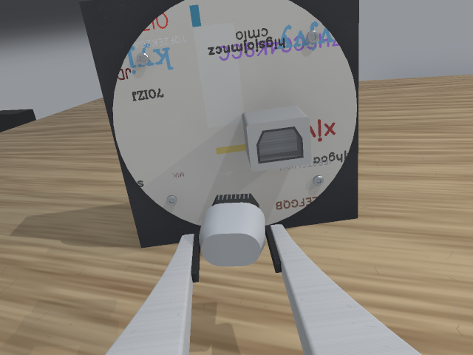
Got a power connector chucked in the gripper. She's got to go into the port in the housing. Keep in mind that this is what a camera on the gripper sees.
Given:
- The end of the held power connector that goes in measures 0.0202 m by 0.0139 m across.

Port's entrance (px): (279, 144)
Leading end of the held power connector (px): (235, 208)
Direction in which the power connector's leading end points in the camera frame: [0.06, -0.48, 0.87]
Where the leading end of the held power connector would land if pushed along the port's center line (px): (231, 176)
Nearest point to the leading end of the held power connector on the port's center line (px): (294, 170)
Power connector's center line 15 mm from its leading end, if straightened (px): (237, 225)

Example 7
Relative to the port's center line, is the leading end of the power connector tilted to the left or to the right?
Right

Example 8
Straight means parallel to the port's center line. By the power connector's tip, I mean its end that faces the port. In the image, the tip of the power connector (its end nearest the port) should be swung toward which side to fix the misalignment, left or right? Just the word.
left

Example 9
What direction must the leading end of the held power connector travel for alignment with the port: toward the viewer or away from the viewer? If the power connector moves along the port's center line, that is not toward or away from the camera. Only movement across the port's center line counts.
Toward

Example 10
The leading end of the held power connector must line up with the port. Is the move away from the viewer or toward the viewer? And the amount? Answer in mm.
8.1 mm toward

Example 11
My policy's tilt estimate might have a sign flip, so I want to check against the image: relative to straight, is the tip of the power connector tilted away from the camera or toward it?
The tip is tilted toward the camera.

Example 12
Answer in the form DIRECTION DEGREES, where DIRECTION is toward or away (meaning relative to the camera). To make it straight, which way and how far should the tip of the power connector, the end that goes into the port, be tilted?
away 4
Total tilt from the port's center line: 10°
